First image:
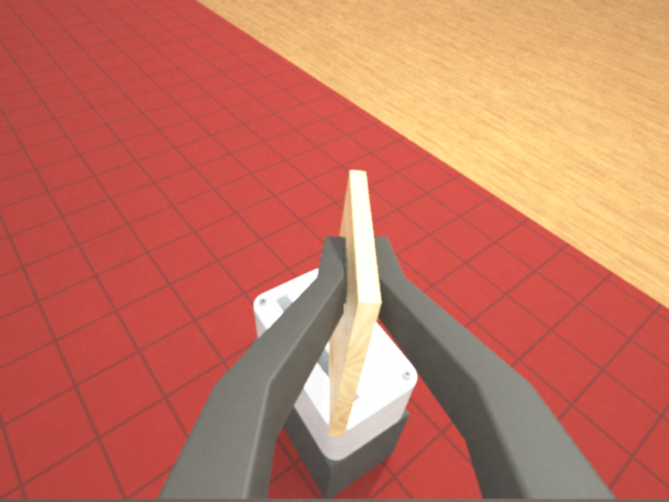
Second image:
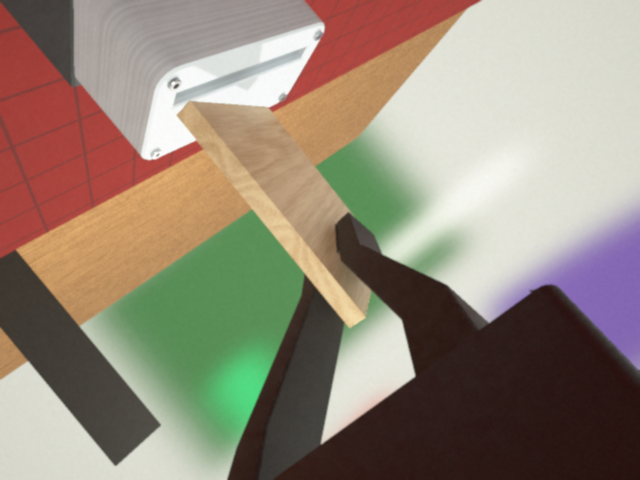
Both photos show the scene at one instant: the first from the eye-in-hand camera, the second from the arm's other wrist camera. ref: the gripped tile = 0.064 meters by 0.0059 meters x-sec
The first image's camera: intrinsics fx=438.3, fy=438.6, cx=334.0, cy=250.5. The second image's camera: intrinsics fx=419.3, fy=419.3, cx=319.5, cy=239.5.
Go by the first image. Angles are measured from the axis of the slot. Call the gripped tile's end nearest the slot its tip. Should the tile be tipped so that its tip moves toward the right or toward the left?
Its tip should move toward the right.
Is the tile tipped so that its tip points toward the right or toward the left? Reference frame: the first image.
Its tip points toward the left.
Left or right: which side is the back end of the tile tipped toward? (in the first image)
Right
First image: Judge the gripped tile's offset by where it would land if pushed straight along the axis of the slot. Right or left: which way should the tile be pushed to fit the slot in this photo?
It should be pushed to the left.
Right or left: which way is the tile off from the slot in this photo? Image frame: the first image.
It's off to the right.
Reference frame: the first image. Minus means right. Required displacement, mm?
10.2 mm
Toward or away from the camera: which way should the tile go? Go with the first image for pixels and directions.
Away from the camera
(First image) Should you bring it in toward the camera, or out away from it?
Out away from it
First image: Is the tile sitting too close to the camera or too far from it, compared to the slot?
Too close
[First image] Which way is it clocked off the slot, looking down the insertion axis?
Clockwise
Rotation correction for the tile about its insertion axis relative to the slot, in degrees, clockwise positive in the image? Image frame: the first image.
-33
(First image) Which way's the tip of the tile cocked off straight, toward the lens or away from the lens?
Toward
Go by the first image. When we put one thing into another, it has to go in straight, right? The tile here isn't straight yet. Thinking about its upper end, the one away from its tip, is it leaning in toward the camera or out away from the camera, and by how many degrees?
Out away from the camera, 6 degrees.
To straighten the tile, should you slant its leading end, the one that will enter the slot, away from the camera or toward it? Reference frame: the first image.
away
